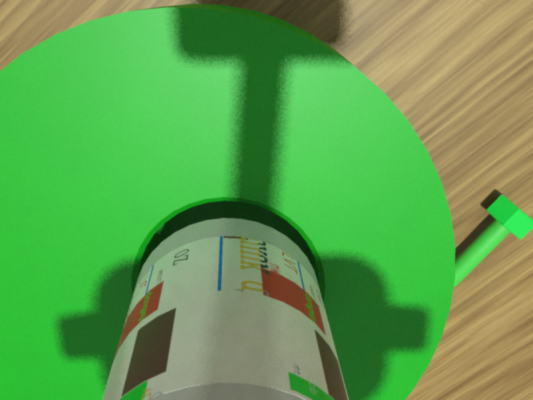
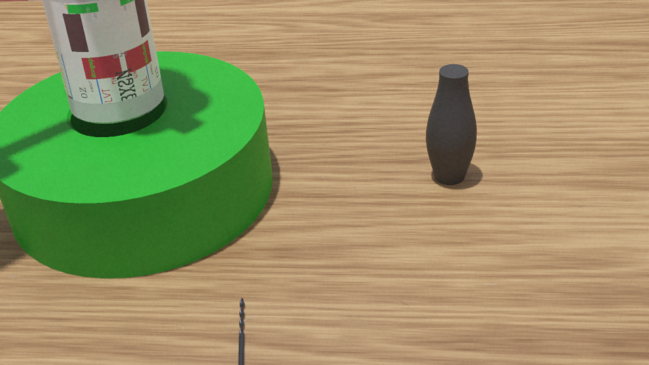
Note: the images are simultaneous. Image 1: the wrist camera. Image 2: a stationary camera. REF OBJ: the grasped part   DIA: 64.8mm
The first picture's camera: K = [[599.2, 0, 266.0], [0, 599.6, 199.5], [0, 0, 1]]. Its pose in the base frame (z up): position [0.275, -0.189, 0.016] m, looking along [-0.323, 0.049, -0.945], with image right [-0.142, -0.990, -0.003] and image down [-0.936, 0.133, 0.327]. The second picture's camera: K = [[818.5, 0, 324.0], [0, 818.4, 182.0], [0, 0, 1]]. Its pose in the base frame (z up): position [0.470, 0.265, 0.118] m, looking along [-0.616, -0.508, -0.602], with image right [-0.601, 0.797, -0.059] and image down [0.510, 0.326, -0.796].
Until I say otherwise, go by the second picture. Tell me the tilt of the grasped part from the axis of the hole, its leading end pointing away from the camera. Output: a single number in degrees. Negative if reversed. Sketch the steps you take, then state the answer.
If it were straight, the grasped part would be seen about 61° from end-on
It's seen about 65° from end-on
Its tail end leans 65 - 61 = 4° away from the camera, so its leading end points toward the camera
So: -4
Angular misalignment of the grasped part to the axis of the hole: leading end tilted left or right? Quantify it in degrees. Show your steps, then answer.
Leading end at [118, 102]
50 mm back along its center line: [103, 36]
If it were straight, that would be at [102, 38]
The difference has a component of 1.6 px right
At about 1.54 px/mm, that's 1.6 / 1.54 = 1.0 mm
Its tail end leans asin(1.0 / 50) = 1° that way, so its leading end points left
So: 1 deg left
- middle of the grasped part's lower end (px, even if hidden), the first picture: [228, 299]
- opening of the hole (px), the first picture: [228, 288]
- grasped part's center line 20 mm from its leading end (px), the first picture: [227, 331]
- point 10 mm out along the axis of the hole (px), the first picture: [226, 302]
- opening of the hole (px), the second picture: [117, 109]
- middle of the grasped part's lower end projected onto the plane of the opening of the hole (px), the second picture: [119, 108]
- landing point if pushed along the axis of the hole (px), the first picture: [228, 293]
